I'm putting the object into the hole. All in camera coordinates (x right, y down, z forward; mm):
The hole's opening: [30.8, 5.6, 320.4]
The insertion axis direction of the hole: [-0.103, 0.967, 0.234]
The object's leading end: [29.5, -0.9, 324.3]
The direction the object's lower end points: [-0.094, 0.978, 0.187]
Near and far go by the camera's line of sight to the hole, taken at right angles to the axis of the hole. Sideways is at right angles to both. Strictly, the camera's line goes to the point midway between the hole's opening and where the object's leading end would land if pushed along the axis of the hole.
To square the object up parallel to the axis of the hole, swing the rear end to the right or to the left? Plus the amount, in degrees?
Right, 1°
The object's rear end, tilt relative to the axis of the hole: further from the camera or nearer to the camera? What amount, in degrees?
Further, 3°
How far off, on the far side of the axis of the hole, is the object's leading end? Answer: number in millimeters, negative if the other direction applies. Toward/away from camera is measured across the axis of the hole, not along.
5
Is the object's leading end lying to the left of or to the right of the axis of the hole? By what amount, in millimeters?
Left, 3 mm
